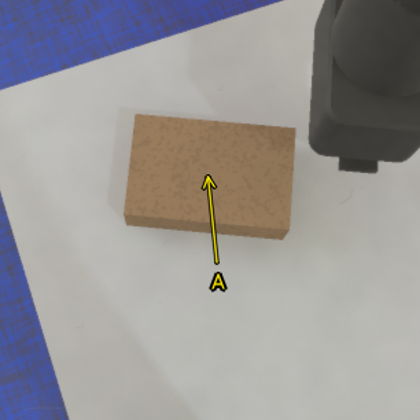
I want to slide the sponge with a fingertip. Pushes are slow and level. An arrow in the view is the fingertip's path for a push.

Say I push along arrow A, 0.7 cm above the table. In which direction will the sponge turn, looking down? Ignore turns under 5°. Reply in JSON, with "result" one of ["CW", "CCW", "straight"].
{"result": "straight"}

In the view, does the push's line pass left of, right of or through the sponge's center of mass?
Through it

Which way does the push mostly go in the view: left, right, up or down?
up

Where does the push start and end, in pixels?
From (216, 262) to (208, 176)
